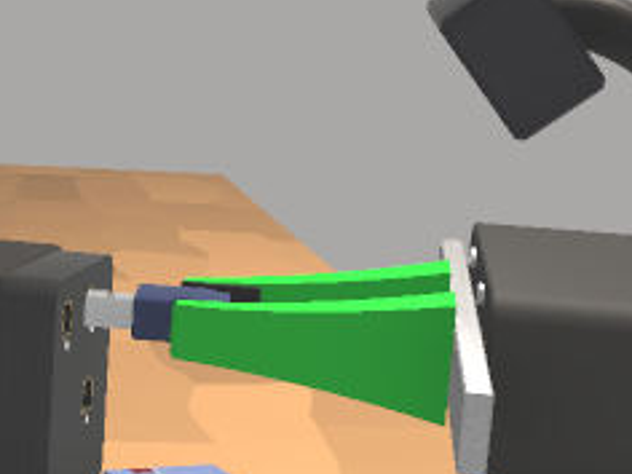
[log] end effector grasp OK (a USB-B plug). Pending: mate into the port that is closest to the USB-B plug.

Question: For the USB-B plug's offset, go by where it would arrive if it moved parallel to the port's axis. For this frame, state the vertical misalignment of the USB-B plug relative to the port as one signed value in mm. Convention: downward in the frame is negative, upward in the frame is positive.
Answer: +3.4 mm
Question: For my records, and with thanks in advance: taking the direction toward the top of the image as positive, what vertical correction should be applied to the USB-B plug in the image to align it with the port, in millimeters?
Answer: -3.4 mm
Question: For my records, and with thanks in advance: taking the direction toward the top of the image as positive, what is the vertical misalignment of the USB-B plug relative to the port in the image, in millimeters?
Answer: +3.4 mm
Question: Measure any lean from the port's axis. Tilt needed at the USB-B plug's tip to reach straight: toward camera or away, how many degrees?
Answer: Away, 7°
